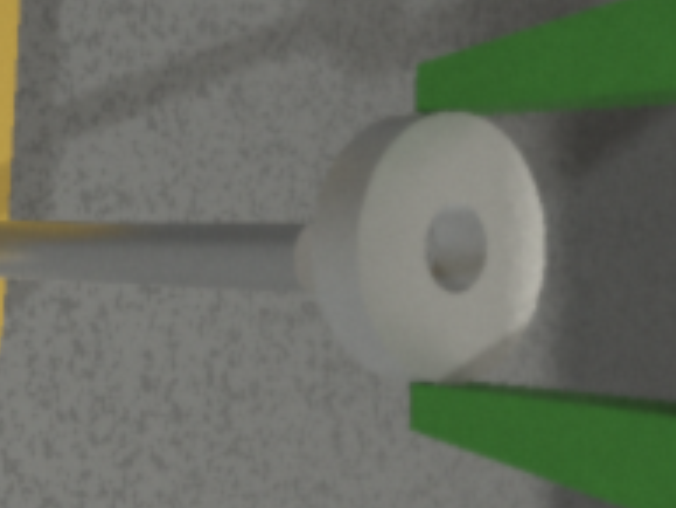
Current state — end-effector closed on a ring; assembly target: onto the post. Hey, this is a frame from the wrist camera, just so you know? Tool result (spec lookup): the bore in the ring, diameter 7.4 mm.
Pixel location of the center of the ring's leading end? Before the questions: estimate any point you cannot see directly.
(406,247)

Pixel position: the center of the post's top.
(313,258)

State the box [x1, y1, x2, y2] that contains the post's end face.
[294, 223, 332, 292]

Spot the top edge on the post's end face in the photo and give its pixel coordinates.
(314,223)

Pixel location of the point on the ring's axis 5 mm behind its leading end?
(451,247)

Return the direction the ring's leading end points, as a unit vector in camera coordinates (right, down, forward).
[-0.58, -0.01, 0.82]

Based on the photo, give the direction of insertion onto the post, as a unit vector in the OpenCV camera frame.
[-0.76, -0.01, 0.65]

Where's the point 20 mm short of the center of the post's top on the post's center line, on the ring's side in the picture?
(523,263)

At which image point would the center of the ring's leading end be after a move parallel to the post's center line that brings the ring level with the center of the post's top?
(313,245)

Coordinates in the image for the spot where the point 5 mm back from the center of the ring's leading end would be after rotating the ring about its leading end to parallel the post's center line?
(459,248)

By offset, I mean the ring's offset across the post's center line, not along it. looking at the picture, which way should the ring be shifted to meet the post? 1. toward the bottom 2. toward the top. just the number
1

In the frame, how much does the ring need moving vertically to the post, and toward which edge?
1.2 mm, toward the bottom edge

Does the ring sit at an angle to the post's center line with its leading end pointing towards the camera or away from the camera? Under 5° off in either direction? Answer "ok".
Away

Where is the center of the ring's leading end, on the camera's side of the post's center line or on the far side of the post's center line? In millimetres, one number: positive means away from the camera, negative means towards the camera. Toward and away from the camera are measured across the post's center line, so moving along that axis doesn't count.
-0.1

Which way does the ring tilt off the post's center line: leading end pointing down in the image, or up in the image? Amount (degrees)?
0°
